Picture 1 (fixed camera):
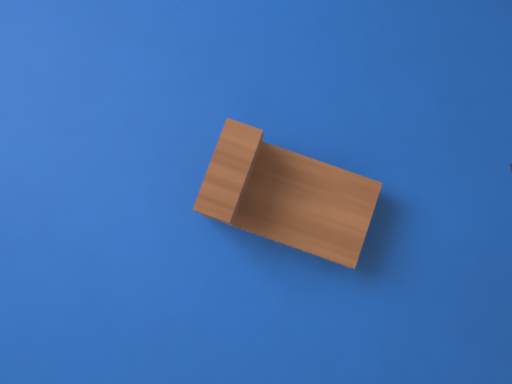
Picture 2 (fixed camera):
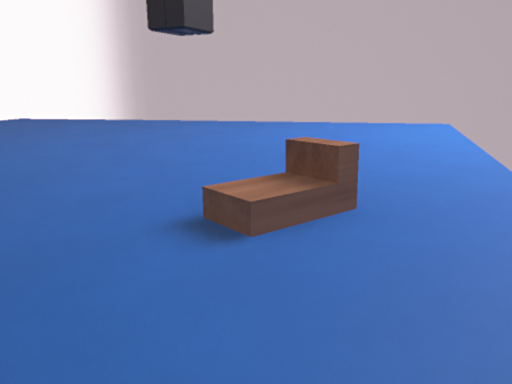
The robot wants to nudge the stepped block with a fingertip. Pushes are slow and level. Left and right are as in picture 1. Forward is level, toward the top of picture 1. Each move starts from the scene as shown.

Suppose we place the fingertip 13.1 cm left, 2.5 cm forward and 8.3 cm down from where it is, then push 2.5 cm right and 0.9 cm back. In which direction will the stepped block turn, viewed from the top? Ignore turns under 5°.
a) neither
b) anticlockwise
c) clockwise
a

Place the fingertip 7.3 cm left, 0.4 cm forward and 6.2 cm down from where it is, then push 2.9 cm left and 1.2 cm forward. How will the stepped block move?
It slides along with almost no turn.

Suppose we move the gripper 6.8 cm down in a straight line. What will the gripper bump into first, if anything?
Nothing

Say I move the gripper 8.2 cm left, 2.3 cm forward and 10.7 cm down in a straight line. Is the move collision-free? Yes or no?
No

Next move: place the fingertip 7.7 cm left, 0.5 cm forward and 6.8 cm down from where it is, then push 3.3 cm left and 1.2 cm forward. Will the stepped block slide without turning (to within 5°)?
Yes.
